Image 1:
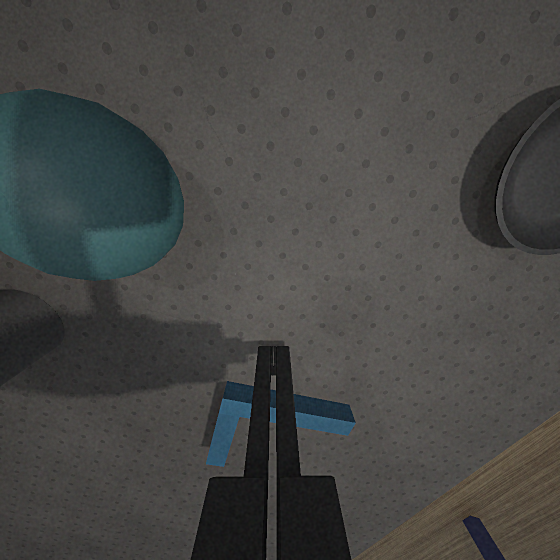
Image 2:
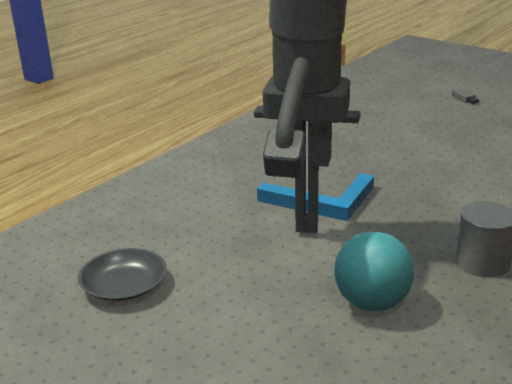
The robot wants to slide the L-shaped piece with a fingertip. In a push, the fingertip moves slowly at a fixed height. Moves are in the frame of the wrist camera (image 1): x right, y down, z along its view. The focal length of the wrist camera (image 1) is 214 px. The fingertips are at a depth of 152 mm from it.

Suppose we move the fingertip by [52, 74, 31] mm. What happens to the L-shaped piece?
It slides, and turns clockwise by about 20° (seen from above).
